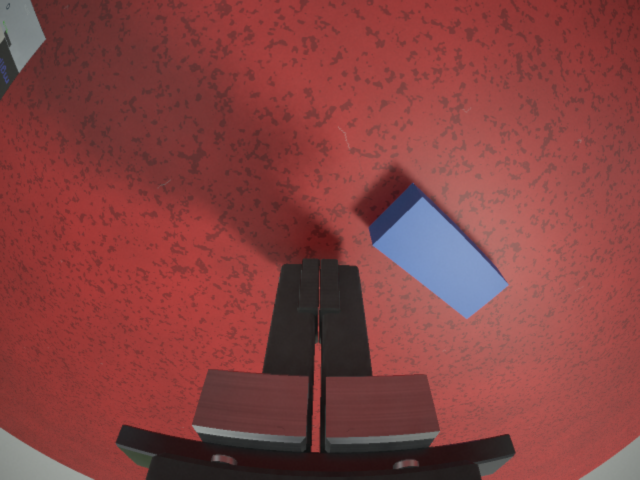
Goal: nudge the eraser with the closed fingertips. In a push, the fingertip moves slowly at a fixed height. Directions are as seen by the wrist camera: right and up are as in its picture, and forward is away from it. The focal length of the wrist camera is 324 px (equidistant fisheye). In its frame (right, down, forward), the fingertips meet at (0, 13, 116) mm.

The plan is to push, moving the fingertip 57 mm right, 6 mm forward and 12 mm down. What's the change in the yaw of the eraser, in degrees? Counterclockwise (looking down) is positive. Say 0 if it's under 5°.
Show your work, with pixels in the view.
The push goes from (319, 275) to (458, 300).
In the view, it goes mostly right.
The center of mass is at (444, 257).
The push's line passes below the center of mass.
Pushing right, below the center of mass, turns it counterclockwise.
Answer: 18
